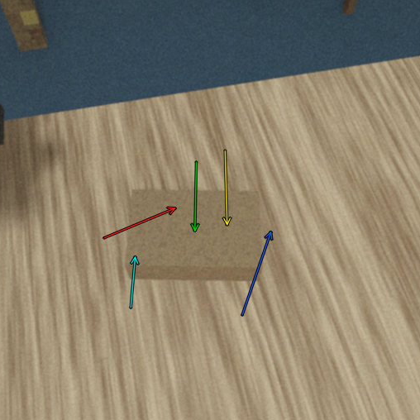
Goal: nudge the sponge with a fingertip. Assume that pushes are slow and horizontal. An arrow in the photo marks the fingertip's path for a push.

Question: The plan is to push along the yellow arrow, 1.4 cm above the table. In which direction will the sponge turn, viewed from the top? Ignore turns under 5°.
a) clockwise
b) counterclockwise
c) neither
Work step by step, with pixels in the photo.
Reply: The push goes from (225, 150) to (227, 224).
In the photo, it goes mostly down.
The center of mass is at (194, 235).
The push's line passes right of the center of mass.
Pushing down, right of the center of mass, turns it clockwise.
Answer: a
